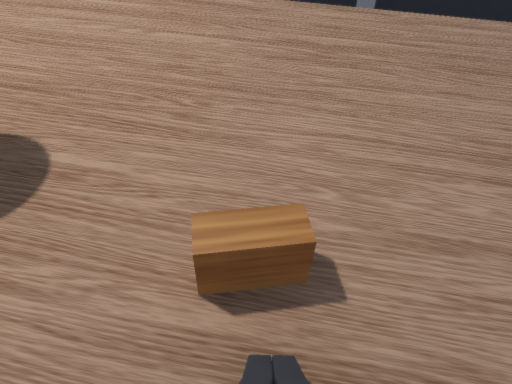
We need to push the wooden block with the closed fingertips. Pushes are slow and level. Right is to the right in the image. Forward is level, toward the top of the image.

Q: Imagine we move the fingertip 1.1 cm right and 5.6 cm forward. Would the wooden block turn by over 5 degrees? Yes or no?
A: Yes
